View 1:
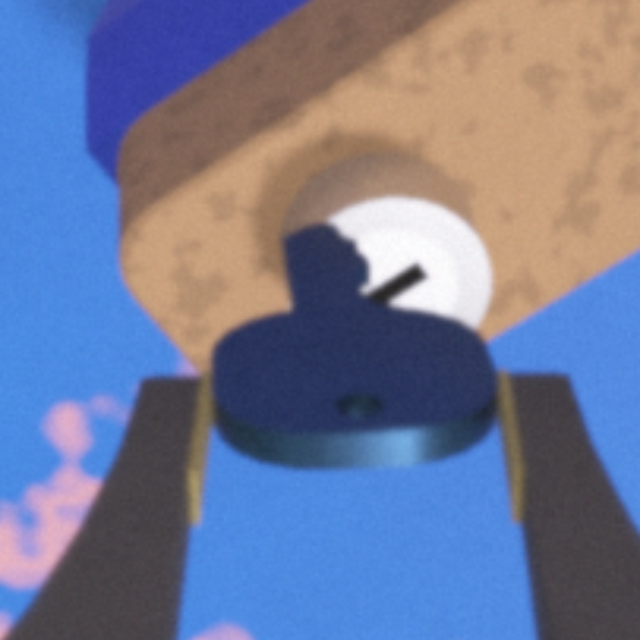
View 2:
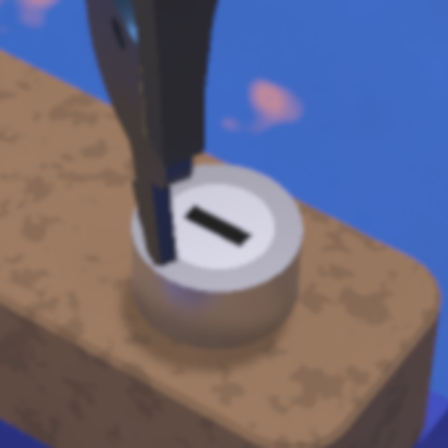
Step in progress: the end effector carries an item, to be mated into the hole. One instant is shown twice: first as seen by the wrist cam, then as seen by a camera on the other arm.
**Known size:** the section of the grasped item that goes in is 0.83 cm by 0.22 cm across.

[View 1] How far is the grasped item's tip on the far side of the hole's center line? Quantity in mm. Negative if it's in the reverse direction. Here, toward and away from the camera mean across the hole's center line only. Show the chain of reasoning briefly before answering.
View 1: tip at (322, 233), hole at (389, 290)
View 2: tip at (158, 254), hole at (217, 226)
Let g be the gap along the axis, d the offset away from view 1's camera, and s the offset to the right in view 1
s ≈ -5.3 mm
In view 1 it looks -7.0 mm out along the axis: 0.51 g + 0.86 d + 0.02 s = -7.0
In view 2 it looks -7.0 mm across the axis (right is positive): 0.81 d - 0.58 s = -7.0
Solving: g = 7.5 mm, d = -12.4 mm
Final answer: -12.4
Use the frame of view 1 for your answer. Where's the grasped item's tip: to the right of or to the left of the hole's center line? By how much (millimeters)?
5.3 mm left
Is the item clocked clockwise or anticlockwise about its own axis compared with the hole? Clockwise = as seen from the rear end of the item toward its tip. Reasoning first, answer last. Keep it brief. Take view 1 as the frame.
Across its tip, its midline runs from (310, 234) to (335, 233)
Matched to the hole, that would run from (312, 240) to (333, 226)
So it's rolled about 33° clockwise
Final answer: clockwise
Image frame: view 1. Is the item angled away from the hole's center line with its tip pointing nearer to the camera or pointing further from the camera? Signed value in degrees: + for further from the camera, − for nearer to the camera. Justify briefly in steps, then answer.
If it were straight, the item would be seen about 29° from end-on
It's seen about 23° from end-on
Its rear end leans 29 - 23 = 6° nearer to the camera, so its tip points further from the camera
Final answer: 6
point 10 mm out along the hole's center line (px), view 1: (401, 339)
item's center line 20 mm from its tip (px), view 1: (339, 320)
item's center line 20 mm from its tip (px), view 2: (145, 146)
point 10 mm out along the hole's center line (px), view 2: (219, 171)
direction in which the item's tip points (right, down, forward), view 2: [0.05, 0.68, 0.73]
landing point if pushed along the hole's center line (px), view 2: (157, 293)
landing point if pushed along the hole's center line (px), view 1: (316, 200)
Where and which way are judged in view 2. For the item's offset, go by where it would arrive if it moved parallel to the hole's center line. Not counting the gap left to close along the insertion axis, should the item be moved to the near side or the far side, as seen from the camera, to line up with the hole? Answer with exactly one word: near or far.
far
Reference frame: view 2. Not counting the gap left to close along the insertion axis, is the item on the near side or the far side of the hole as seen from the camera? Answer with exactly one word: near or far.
near
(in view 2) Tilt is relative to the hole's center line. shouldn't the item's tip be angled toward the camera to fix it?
yes
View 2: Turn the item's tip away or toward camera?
toward
